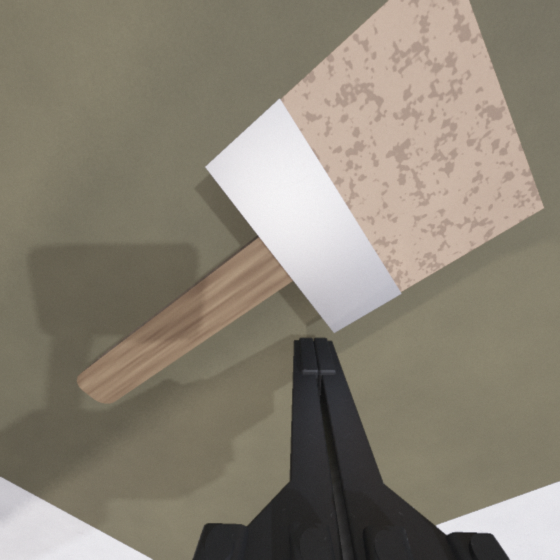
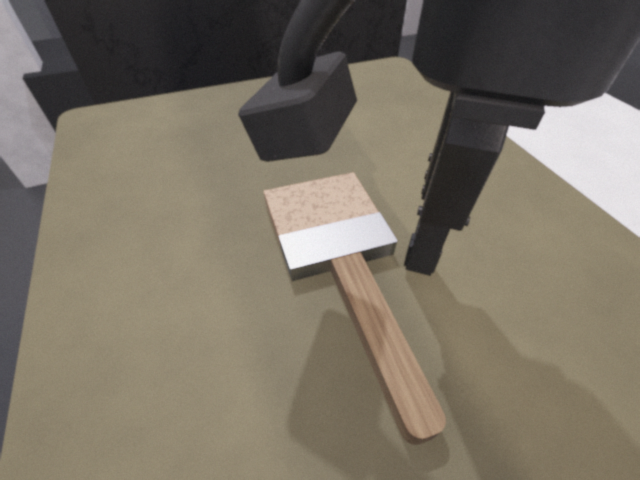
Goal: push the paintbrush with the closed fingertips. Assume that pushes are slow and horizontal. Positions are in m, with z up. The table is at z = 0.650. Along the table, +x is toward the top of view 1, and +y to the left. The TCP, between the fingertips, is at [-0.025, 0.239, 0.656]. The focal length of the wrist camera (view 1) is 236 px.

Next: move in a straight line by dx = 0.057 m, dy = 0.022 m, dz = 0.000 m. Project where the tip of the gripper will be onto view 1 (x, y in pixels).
[253, 211]

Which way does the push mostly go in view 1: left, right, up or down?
up

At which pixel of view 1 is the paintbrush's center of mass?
[296, 241]

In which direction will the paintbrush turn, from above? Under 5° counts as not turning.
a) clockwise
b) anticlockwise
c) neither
a

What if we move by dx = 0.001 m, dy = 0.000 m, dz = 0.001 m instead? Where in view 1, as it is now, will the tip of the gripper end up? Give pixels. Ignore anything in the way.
[312, 355]
